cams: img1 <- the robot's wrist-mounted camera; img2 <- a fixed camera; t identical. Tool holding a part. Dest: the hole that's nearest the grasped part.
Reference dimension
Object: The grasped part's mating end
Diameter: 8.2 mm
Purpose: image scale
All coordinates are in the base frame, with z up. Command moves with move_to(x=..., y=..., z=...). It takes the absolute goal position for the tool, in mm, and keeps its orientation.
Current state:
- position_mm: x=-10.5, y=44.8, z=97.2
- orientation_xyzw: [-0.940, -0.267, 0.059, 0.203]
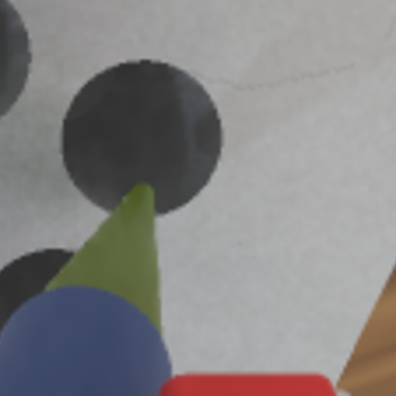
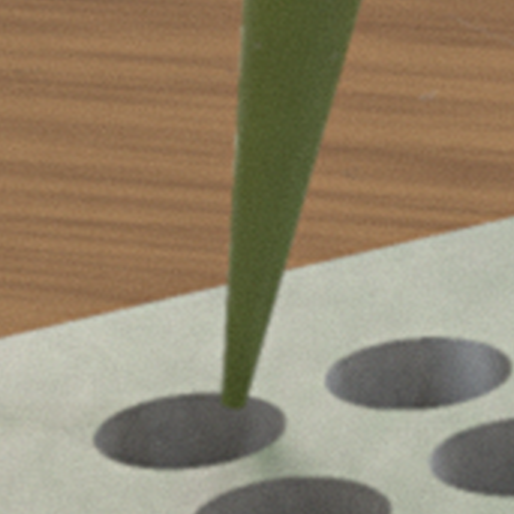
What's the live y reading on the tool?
44.8 mm

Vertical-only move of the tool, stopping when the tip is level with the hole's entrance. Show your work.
Now at x=-10.5, y=44.8, z=97.2
Move by x=0.0, y=0.0, z=-0.4
x: -10.5 + 0.0 = -10.5
y: 44.8 + 0.0 = 44.8
z: 97.2 - 0.4 = 96.8
Answer: move_to(x=-10.5, y=44.8, z=96.8)

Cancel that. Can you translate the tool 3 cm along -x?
move_to(x=-40.5, y=44.8, z=97.2)
